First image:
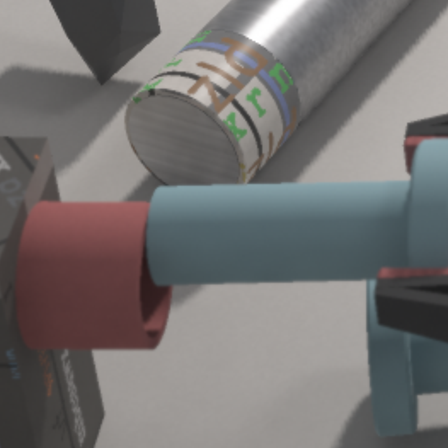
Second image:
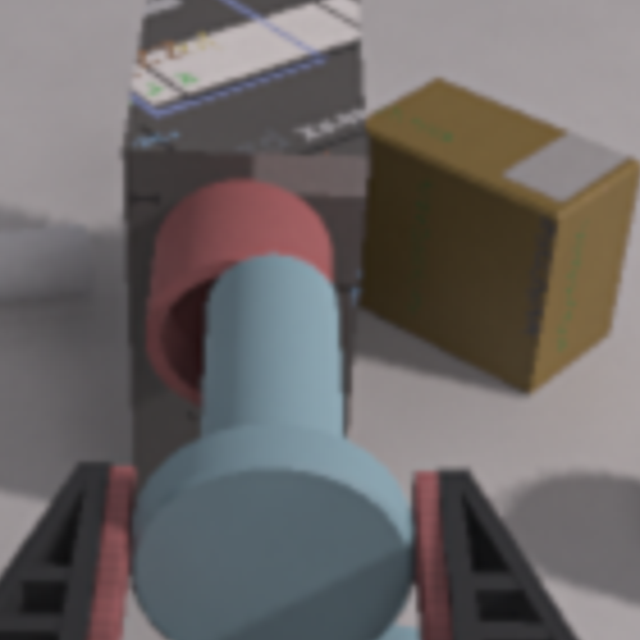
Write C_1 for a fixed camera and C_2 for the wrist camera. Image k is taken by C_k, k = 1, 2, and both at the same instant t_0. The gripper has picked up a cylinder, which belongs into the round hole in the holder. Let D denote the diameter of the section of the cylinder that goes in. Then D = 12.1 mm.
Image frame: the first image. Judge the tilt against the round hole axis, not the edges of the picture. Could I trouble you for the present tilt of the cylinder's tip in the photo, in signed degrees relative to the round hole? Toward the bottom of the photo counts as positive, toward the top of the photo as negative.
+2°
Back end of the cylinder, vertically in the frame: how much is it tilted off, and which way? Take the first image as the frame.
2°, up
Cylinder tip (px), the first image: (160, 235)
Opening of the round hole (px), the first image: (155, 276)
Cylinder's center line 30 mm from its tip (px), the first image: (404, 229)
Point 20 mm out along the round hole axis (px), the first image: (319, 277)
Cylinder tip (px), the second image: (272, 310)
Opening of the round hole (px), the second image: (239, 340)
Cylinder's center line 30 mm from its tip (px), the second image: (272, 515)
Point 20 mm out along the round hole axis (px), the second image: (233, 476)
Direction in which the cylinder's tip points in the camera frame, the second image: [0.00, -0.63, 0.77]
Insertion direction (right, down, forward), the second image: [0.01, -0.66, 0.75]
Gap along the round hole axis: 0.4 mm
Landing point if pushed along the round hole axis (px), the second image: (272, 308)
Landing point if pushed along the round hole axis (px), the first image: (157, 235)
